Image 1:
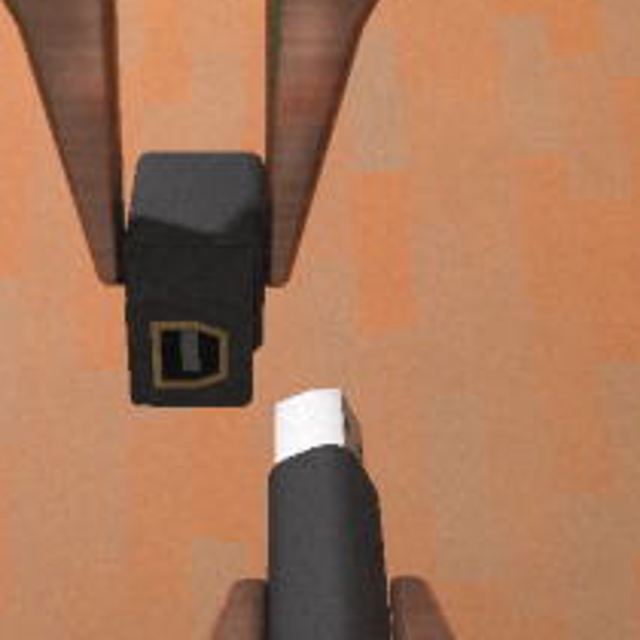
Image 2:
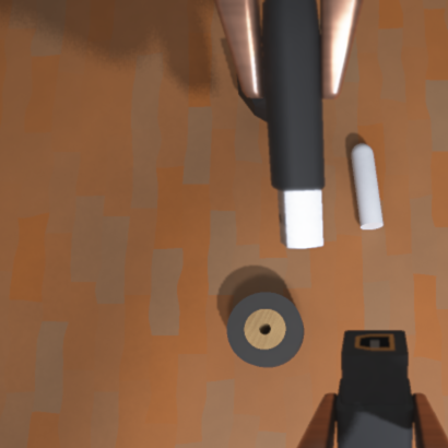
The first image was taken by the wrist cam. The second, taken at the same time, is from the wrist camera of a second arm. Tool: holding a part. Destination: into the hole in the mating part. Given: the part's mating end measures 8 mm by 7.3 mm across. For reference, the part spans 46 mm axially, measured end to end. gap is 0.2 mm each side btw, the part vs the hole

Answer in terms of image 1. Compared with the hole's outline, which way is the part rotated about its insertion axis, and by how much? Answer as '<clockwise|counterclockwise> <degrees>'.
counterclockwise 26
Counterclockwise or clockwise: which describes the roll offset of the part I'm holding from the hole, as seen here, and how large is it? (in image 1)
Counterclockwise, 26°.
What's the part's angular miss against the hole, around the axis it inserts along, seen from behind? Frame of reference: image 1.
26 degrees counterclockwise
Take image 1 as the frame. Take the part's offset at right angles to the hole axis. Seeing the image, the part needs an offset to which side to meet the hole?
The left
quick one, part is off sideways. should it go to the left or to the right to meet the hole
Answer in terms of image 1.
to the left
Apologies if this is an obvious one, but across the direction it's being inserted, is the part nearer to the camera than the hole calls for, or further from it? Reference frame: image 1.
nearer
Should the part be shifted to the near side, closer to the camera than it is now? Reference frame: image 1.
No
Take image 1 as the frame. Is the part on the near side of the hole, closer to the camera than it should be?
Yes
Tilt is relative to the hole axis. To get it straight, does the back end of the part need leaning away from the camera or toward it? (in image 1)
Away from the camera
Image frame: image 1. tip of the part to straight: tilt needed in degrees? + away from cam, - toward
-2°
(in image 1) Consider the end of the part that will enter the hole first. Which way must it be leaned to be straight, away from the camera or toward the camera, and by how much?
Toward the camera, 2°
